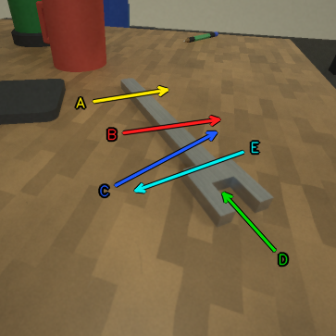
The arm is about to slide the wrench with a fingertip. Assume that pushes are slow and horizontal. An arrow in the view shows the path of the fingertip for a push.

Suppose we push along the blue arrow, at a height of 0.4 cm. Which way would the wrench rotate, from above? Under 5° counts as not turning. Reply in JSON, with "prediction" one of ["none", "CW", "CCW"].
{"prediction": "CCW"}
